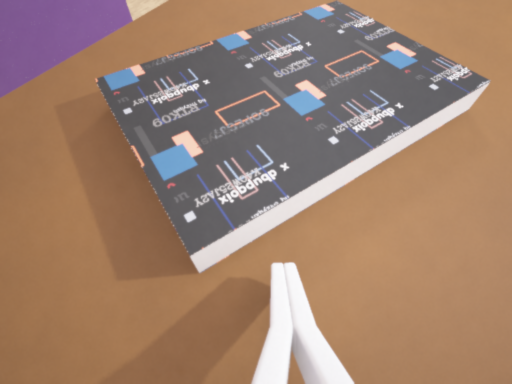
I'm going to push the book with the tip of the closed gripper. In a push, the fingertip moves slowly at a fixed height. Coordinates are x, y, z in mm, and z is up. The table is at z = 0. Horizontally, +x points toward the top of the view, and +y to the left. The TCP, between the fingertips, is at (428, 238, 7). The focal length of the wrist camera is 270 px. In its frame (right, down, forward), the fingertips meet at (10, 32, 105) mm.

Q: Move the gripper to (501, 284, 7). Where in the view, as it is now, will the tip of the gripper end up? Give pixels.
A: (189, 140)

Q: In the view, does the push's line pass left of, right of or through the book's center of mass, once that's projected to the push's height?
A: Left of it

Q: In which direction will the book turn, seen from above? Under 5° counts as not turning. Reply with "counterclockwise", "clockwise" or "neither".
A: clockwise
